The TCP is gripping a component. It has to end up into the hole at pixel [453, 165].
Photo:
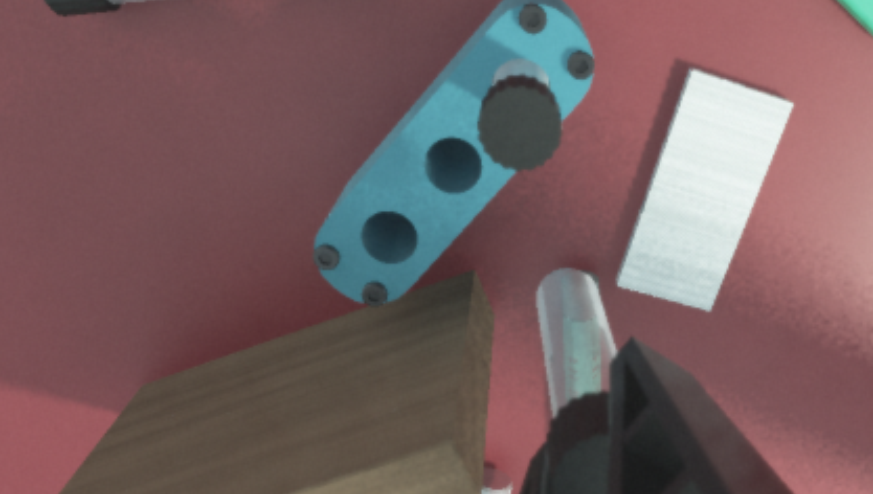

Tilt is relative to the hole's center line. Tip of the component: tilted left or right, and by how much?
Left by 2°
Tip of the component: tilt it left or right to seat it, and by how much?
Right by 2°
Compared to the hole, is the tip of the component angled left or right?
Left.
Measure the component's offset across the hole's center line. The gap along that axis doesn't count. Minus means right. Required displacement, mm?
26.7 mm
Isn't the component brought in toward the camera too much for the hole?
No
